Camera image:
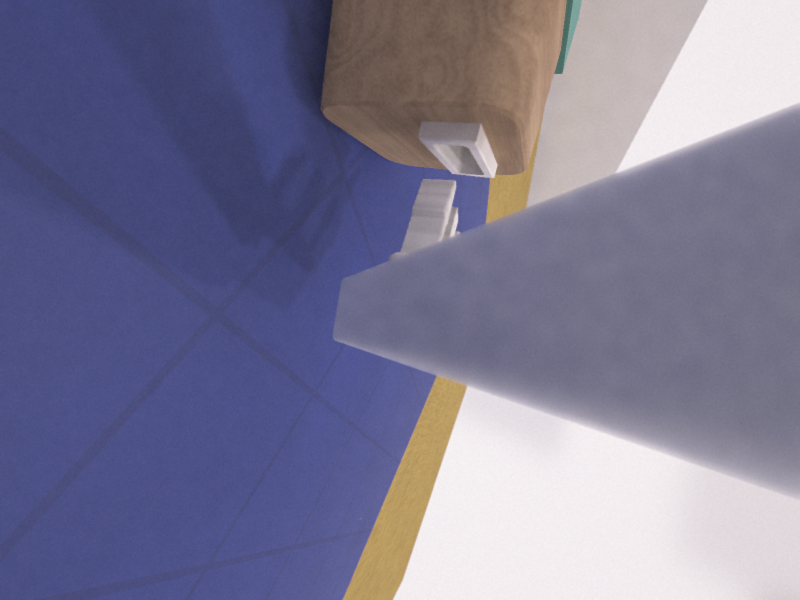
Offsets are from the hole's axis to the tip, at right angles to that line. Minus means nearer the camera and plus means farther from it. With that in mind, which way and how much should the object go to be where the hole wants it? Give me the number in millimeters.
+7 mm
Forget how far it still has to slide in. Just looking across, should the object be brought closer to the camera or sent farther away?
farther away
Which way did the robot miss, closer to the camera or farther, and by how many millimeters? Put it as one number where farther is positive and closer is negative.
-7 mm
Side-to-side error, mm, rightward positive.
-2 mm
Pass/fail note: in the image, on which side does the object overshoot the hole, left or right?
Left
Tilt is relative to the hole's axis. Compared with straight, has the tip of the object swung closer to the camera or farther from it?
farther
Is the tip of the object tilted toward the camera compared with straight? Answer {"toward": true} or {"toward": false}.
{"toward": false}
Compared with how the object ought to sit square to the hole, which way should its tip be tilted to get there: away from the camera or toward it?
Toward it
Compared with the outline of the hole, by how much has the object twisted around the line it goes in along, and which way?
Clockwise, 4°.
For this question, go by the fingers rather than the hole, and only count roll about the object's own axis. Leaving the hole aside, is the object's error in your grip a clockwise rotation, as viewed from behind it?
Yes
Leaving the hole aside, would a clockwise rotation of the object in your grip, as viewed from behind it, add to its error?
Yes
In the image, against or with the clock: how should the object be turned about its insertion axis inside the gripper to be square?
against the clock
